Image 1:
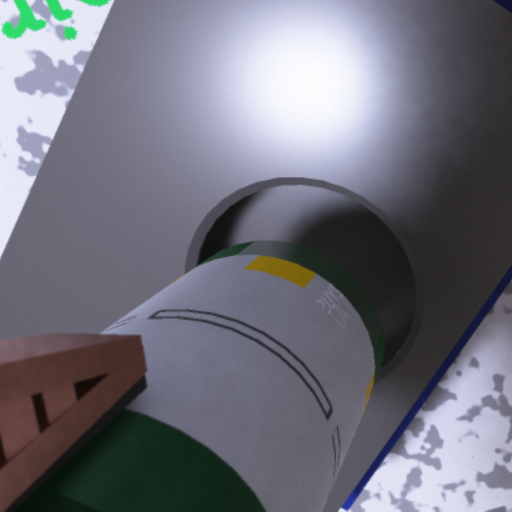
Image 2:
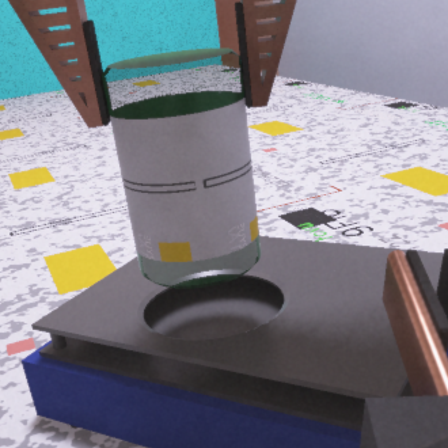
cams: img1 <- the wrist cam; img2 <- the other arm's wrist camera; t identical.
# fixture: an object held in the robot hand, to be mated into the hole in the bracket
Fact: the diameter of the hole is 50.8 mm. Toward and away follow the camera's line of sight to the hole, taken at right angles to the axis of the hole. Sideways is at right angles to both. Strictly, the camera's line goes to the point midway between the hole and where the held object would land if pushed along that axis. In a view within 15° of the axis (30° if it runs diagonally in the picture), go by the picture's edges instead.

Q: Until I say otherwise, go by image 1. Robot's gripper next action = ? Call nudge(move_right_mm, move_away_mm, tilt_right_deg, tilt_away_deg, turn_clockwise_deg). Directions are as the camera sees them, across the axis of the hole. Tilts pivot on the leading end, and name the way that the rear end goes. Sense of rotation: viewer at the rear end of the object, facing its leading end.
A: nudge(-2.1, -1.2, 0, 0, 0)
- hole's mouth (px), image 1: [304, 294]
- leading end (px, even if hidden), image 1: [283, 334]
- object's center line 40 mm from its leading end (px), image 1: [173, 470]
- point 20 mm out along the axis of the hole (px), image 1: [269, 335]
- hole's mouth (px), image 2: [213, 301]
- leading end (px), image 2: [201, 264]
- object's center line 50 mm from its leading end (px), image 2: [179, 119]
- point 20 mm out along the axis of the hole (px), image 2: [206, 249]
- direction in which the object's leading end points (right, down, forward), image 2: [0.11, 0.89, 0.43]
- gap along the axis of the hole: 15.1 mm
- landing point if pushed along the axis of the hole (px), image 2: [207, 303]
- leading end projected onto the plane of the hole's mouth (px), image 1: [308, 303]
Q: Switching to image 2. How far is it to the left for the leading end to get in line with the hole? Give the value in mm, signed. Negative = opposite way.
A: -2.3
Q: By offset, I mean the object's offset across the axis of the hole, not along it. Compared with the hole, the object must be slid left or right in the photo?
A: Right
